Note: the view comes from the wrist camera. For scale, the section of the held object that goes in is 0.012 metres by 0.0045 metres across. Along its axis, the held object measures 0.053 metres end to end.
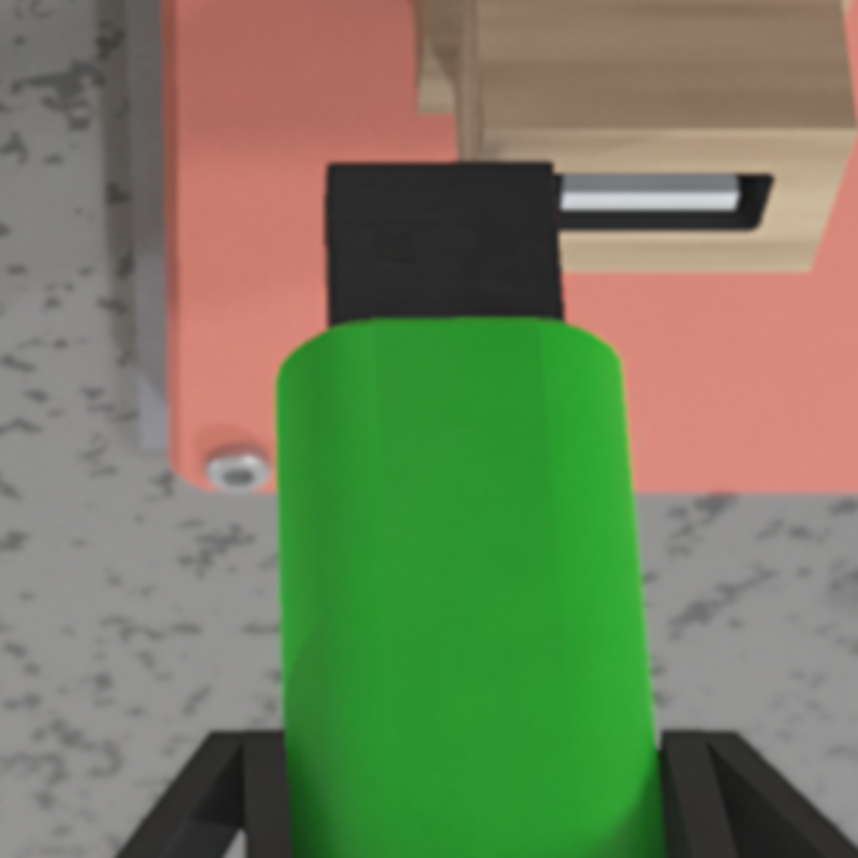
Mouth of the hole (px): (653,202)
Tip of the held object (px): (436,185)
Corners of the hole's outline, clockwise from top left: (543,172), (777,172), (759,232), (532,232)
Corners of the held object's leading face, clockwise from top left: (325,158), (554,157), (544,210), (322,212)
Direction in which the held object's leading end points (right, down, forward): [-0.01, -0.91, 0.42]
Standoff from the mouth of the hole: 2 mm
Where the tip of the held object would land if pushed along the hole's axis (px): (434,147)
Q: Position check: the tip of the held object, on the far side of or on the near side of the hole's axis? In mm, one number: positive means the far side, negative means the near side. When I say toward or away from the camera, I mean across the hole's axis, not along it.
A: -7
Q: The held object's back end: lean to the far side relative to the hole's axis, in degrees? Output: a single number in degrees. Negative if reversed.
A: 0
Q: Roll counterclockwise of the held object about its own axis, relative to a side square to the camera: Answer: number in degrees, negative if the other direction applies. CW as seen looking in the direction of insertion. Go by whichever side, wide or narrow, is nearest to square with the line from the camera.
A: -7
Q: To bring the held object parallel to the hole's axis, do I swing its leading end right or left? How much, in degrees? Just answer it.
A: 0 deg
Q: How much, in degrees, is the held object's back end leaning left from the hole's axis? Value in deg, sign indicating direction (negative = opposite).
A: 0
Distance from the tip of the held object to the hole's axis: 13 mm
